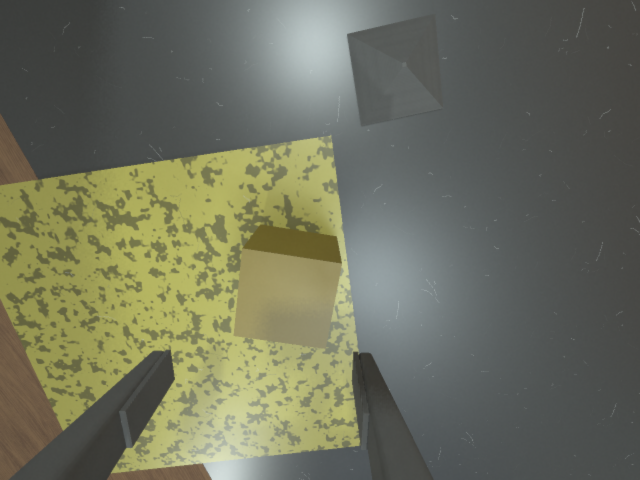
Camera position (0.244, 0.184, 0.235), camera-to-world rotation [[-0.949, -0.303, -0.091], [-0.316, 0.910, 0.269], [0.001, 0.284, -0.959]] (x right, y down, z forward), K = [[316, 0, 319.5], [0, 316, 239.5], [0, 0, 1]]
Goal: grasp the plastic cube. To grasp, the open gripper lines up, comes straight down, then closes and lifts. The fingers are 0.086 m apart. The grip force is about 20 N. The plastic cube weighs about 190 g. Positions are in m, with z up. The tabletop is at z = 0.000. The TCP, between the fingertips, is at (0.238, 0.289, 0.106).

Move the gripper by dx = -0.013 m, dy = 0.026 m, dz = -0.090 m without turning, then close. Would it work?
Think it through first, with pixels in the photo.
Open fingertips: (234, 319) and (345, 321)
Their height above the table: 0.017 m
Way in: clear.
The fingers overlap it by 0.043 m from their tips.
They meet a corner or a slope.
That's too steep for friction to hold.
Answer: No
